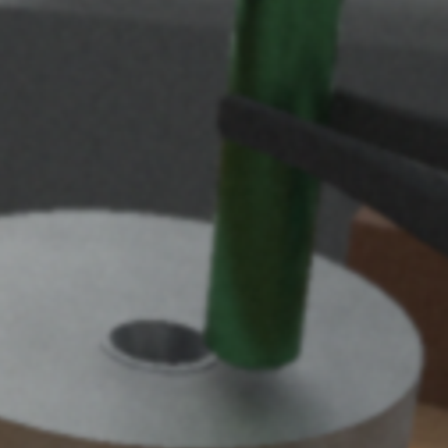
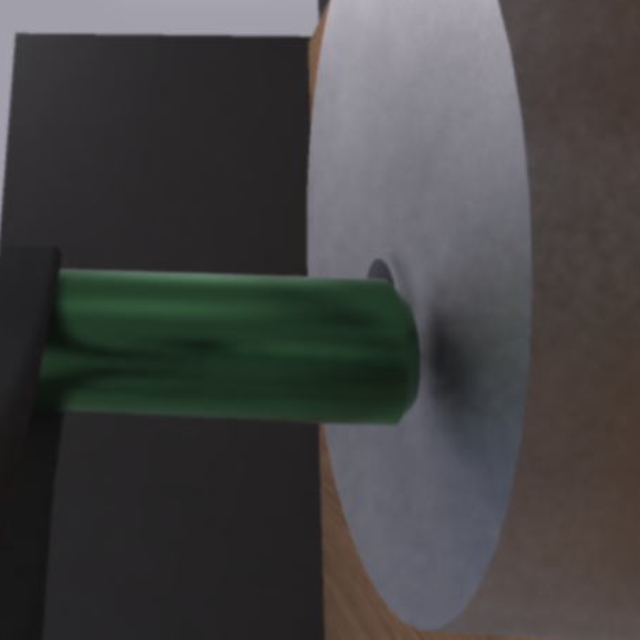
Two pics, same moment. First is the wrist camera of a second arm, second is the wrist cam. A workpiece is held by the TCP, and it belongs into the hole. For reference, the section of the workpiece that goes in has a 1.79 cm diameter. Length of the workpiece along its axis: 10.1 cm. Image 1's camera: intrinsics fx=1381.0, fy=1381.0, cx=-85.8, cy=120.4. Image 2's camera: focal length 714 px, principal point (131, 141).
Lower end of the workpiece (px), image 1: (250, 354)
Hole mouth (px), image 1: (161, 341)
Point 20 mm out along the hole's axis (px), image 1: (169, 244)
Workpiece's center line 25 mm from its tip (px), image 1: (264, 228)
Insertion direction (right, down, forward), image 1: [-0.03, 0.96, 0.29]
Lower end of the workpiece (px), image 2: (402, 351)
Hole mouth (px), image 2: (380, 325)
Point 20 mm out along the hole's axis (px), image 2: (246, 320)
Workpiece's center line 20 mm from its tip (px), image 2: (243, 345)
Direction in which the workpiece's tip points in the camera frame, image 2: [1.00, 0.02, -0.06]
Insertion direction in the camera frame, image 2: [1.00, 0.02, -0.06]
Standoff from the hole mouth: 2.2 mm
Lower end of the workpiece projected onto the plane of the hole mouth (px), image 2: (419, 352)
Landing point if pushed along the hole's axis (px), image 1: (249, 365)
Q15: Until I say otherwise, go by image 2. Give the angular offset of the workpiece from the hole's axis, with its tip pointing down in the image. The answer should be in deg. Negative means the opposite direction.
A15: 0.0
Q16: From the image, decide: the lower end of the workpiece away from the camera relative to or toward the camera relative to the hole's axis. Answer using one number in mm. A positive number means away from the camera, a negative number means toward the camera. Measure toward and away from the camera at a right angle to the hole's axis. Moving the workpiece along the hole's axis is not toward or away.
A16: -17.1
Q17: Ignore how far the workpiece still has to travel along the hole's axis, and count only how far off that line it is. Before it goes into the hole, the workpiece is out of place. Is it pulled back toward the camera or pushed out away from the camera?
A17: Pulled back
